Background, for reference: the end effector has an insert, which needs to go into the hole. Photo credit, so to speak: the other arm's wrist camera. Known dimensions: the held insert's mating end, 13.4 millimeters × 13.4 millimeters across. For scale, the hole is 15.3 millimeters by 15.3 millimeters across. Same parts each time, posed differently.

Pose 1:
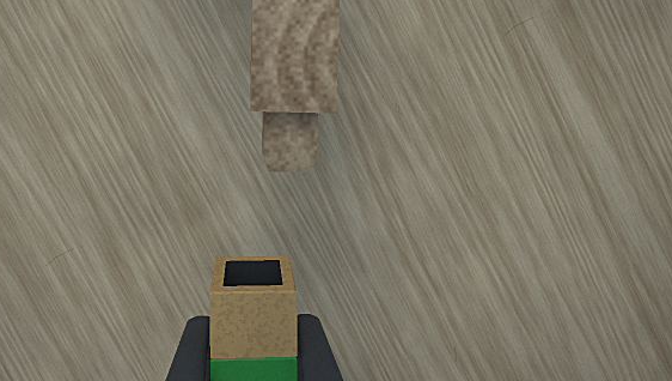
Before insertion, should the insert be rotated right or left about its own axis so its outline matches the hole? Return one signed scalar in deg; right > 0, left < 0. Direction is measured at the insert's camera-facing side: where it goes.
0

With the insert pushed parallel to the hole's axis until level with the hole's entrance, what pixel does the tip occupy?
(287, 272)

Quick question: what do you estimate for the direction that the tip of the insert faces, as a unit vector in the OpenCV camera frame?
[-0.03, 1.00, 0.05]

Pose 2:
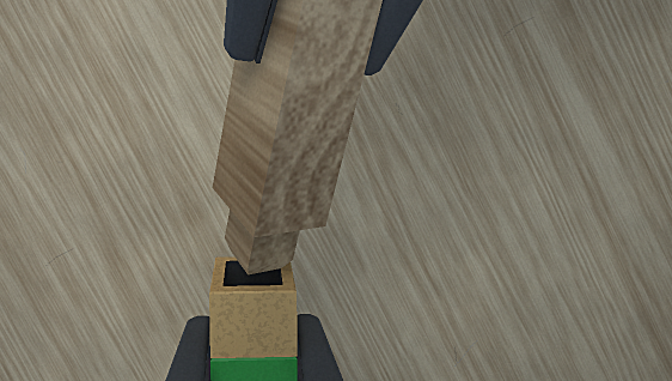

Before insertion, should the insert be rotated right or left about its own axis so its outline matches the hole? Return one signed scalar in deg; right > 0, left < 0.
-29

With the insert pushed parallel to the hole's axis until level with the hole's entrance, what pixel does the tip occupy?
(255, 275)

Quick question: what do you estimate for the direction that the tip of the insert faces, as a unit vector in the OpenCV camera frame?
[-0.18, 0.95, 0.27]

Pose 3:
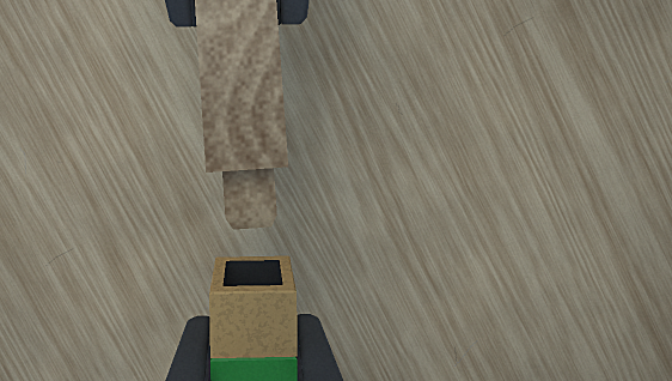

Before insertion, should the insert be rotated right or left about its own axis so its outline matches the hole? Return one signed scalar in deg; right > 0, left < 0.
2

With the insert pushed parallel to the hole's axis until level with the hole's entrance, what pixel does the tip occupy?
(253, 269)

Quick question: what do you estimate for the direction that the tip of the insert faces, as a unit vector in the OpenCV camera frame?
[0.07, 1.00, -0.05]

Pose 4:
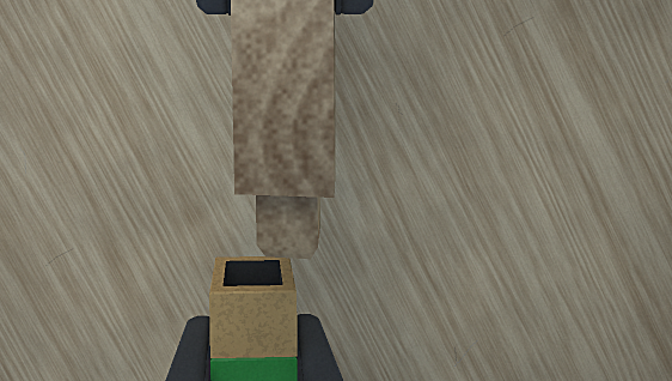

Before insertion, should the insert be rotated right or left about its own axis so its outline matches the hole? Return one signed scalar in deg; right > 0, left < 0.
11

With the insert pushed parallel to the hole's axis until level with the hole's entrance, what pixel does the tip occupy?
(290, 305)

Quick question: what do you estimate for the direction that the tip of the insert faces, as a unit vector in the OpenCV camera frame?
[0.02, 1.00, 0.08]

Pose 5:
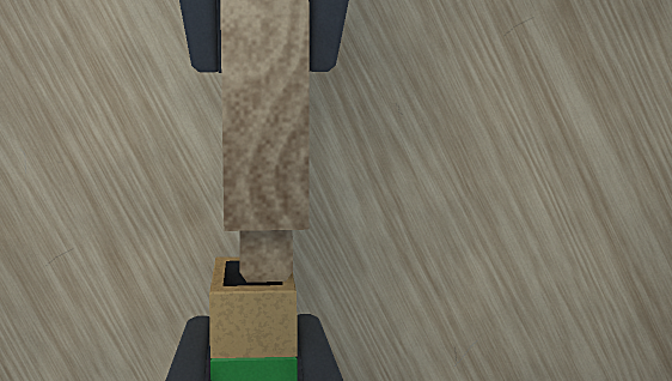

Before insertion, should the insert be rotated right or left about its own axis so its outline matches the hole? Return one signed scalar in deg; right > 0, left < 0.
0

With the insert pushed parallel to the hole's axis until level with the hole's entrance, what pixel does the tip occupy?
(265, 273)

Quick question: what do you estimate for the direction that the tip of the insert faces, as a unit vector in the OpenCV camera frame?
[0.01, 1.00, 0.07]

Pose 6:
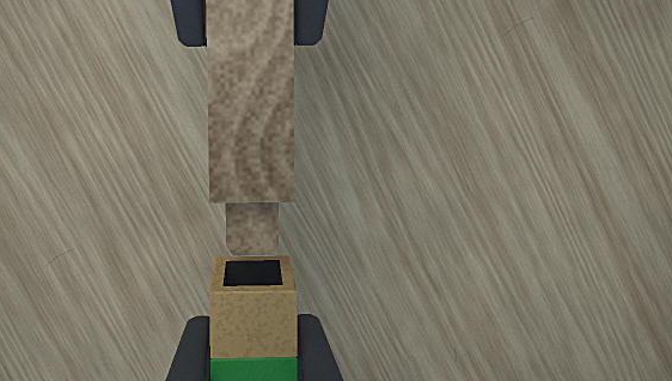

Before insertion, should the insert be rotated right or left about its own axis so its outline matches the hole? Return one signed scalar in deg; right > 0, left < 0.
0

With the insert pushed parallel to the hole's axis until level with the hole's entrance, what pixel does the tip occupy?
(252, 272)

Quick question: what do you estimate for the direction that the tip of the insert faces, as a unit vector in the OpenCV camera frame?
[0.01, 1.00, 0.07]

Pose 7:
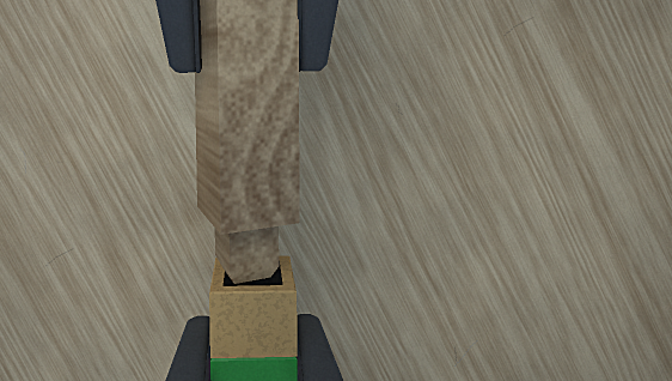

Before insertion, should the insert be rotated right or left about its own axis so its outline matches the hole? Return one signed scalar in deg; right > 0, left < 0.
-20

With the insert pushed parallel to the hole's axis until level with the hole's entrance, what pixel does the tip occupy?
(246, 273)

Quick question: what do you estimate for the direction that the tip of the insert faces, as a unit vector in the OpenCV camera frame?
[0.01, 1.00, 0.07]
